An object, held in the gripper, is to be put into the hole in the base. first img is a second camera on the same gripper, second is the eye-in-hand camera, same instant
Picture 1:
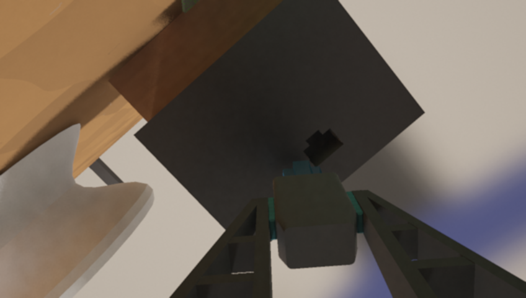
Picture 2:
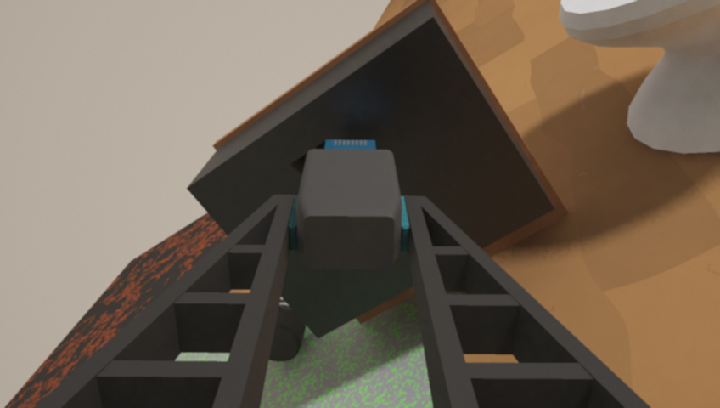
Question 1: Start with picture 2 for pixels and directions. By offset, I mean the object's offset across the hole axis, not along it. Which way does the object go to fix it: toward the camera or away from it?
Away from the camera, 9 mm.
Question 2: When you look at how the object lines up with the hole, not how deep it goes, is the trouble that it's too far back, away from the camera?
No
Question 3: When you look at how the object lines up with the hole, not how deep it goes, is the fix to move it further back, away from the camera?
Yes
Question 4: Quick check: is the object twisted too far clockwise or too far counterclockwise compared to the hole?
clockwise
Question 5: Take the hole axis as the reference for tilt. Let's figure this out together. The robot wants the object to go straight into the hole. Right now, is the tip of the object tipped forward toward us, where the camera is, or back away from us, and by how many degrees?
Back away from us, 3 degrees.
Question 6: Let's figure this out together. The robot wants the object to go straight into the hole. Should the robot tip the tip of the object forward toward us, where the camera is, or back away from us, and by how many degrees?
Forward toward us, 3 degrees.
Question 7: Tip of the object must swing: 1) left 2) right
2
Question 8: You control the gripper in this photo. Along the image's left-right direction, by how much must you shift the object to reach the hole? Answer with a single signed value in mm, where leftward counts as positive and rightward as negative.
+7 mm
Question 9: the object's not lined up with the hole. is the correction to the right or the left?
to the left
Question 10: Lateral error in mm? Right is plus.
7 mm
